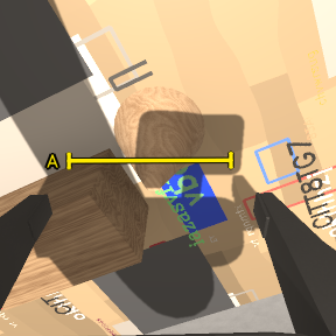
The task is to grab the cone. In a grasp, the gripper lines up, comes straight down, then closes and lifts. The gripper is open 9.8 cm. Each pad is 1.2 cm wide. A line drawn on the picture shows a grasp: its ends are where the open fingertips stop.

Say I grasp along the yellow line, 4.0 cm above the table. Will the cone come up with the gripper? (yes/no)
yes
